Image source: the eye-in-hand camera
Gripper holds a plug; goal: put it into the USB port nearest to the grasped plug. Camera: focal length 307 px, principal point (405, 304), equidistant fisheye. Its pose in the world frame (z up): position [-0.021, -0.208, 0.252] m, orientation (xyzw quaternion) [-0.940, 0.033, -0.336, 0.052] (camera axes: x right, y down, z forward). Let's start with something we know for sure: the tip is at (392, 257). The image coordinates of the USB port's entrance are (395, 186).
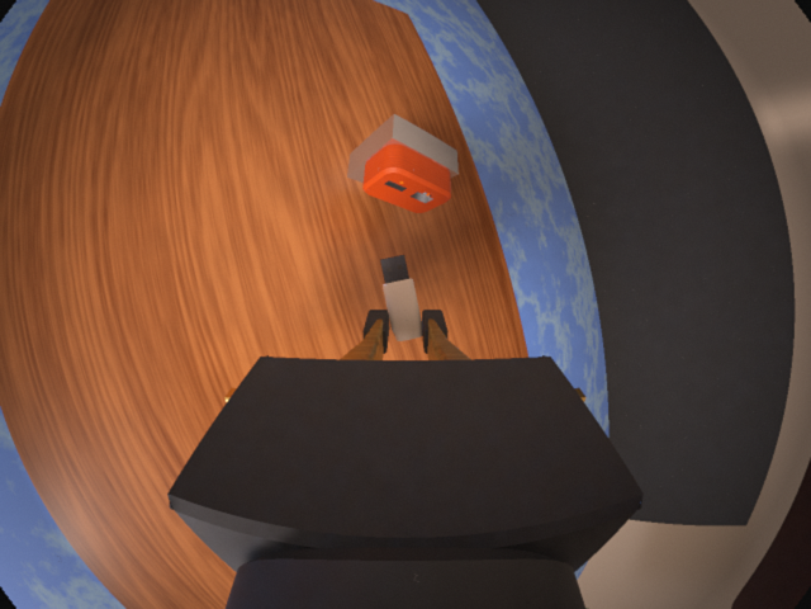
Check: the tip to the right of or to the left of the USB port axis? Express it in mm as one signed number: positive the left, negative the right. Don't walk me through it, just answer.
0.0

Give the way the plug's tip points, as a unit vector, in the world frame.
[-0.18, 0.98, 0.04]

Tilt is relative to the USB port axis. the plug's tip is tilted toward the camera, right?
yes

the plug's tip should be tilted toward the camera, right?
no

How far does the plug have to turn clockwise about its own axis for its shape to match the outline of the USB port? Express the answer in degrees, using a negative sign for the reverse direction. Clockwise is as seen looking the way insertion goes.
39

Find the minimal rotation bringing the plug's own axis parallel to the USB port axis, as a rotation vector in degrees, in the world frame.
[-2, 0, -20]

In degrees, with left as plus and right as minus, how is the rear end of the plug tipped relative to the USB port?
-14°

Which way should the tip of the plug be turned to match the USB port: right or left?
Right

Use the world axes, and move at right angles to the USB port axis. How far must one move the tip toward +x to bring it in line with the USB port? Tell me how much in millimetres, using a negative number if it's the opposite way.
0.0

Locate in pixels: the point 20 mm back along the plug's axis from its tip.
(400, 297)

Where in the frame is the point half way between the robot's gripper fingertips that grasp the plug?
(405, 320)

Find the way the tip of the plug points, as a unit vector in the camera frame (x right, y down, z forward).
[-0.21, -0.98, -0.07]

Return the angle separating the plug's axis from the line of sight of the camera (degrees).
85°

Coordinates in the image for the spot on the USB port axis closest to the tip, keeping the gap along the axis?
(392, 257)

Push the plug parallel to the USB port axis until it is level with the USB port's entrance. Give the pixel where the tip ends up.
(395, 186)
